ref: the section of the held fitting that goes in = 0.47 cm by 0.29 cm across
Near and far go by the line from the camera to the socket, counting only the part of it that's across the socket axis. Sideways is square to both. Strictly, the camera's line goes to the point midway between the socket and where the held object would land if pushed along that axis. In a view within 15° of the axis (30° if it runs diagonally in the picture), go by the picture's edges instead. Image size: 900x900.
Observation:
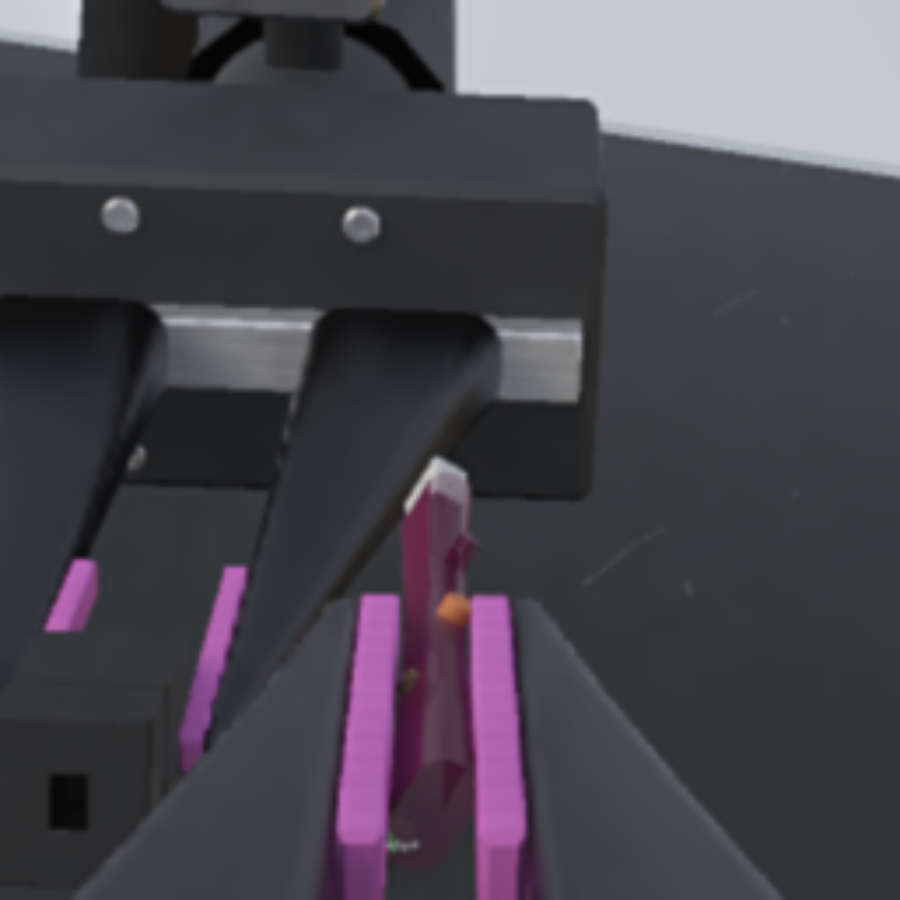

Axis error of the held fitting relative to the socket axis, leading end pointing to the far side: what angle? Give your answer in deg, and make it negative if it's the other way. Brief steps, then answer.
Leading end at [436, 487]
50 mm back along its center line: [431, 744]
If it were straight, that would be at [403, 713]
The difference has a component of 19.5 px to the far side
At about 16.24 px/mm, that's 19.5 / 16.24 = 1.2 mm
Its tail end leans asin(1.2 / 50) = 1° that way, so its leading end points to the near side
Answer: -1

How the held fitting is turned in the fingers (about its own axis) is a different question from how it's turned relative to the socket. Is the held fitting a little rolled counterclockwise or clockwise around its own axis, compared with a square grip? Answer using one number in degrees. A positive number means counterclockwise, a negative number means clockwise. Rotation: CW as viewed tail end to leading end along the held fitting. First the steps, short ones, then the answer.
Across its leading end, its midline runs from [421, 479] to [451, 496]
Square in the fingers, that would run from [419, 487] to [453, 488]
So it's rolled about 30° clockwise
Answer: -30

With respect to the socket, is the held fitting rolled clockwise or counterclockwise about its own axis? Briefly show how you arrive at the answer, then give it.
Across its leading end, its midline runs from [421, 479] to [451, 496]
Matched to the socket, that would run from [419, 487] to [453, 488]
So it's rolled about 29° clockwise
Answer: Clockwise

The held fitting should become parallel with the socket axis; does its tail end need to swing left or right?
Left

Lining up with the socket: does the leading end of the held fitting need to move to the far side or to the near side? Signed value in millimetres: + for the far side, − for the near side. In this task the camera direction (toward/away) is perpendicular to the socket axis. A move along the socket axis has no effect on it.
+41.8

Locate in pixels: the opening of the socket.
[68, 803]

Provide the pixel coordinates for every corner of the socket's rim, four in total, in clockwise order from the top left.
[49, 775], [87, 776], [87, 832], [49, 831]

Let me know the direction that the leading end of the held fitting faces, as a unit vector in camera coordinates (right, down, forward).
[-0.03, -0.19, 0.98]

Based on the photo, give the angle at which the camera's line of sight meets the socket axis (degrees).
26

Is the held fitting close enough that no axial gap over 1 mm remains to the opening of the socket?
No

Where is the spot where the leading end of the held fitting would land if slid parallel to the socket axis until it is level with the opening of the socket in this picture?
[440, 459]
